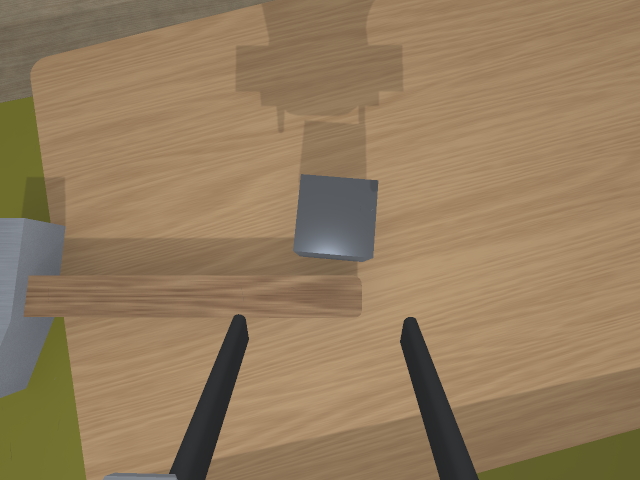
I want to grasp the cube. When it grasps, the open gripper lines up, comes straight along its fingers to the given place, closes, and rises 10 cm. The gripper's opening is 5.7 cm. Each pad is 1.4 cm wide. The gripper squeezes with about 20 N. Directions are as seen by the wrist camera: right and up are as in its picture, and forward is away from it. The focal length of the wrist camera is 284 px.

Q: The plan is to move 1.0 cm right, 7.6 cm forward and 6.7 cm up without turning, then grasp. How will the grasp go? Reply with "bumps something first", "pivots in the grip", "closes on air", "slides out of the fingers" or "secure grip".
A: secure grip

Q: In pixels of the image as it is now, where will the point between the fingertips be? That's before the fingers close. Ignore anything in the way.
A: (337, 186)

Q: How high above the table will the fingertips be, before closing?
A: 4.5 cm
